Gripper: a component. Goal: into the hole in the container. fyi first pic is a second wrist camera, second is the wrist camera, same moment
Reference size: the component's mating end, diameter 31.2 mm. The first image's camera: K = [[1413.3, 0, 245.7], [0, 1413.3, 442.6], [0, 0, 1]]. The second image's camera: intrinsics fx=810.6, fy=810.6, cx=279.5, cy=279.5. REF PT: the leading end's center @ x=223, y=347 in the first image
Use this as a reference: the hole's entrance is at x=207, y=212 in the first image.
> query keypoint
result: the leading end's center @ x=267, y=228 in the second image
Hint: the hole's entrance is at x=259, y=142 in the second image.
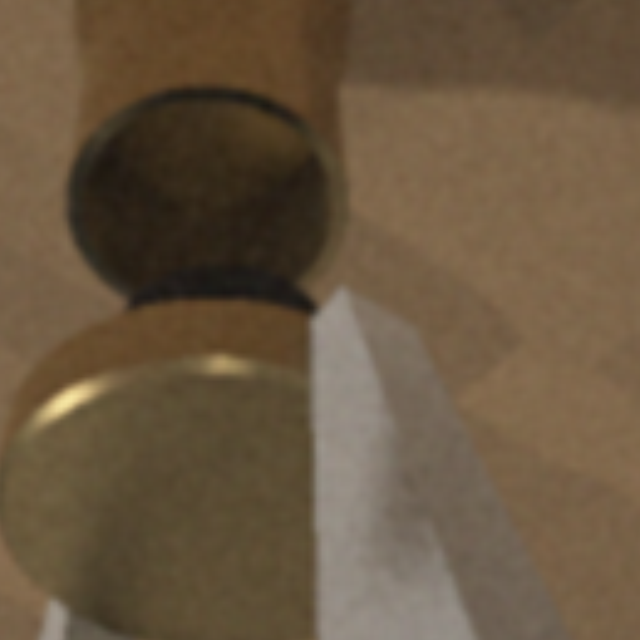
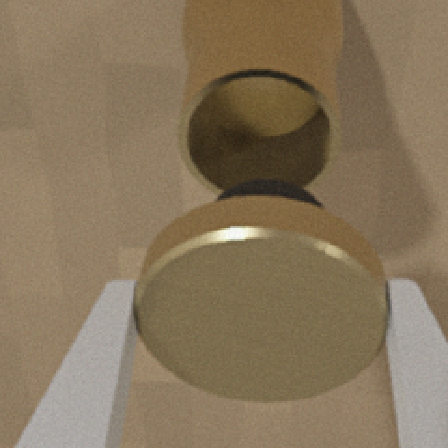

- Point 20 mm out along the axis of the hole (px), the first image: x=205, y=313
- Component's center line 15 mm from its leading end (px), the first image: x=219, y=446
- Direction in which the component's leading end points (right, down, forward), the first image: [0.02, -0.72, 0.69]
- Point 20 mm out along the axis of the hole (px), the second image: x=258, y=200
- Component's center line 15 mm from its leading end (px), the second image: x=263, y=283
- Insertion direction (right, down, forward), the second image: [0.00, -0.70, 0.72]
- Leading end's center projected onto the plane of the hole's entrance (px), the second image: x=268, y=147
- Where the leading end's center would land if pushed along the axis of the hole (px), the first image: x=225, y=206
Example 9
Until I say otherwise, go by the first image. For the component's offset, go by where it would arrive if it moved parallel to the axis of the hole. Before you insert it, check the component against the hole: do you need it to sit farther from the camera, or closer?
Farther
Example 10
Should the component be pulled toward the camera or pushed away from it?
pushed
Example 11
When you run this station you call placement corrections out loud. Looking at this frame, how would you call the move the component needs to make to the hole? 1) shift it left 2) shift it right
1
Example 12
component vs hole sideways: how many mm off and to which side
2.1 mm, right
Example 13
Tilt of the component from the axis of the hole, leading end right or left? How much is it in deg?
1° right
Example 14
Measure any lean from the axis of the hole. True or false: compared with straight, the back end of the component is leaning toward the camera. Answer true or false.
false
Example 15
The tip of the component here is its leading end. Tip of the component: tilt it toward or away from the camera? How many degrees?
Away, 2°
